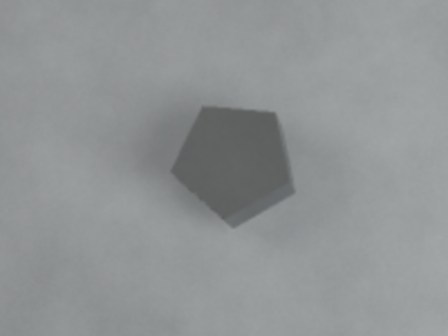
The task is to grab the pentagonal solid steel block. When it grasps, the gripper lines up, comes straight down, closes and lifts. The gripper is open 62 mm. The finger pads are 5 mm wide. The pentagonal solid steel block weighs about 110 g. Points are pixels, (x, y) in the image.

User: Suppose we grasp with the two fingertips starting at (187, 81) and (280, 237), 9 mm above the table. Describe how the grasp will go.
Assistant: It's held firmly, and lifts cleanly.
